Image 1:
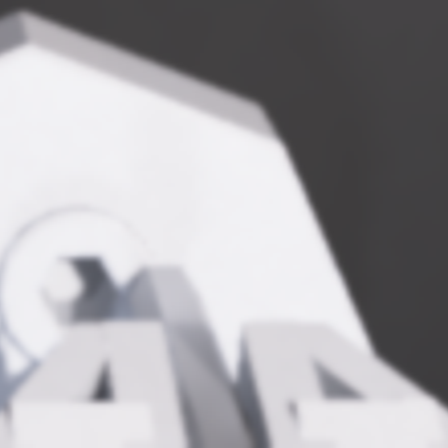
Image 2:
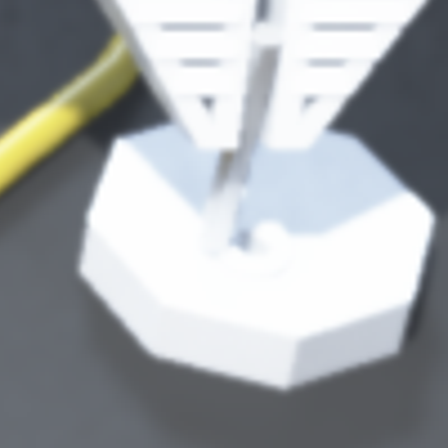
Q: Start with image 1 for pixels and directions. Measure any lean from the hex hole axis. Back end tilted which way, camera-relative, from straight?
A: Toward the camera.
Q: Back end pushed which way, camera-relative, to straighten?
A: Away from the camera.
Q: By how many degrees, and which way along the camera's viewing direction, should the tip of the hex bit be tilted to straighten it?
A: 4° toward the camera
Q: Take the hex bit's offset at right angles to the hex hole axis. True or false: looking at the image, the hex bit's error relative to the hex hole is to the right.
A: True
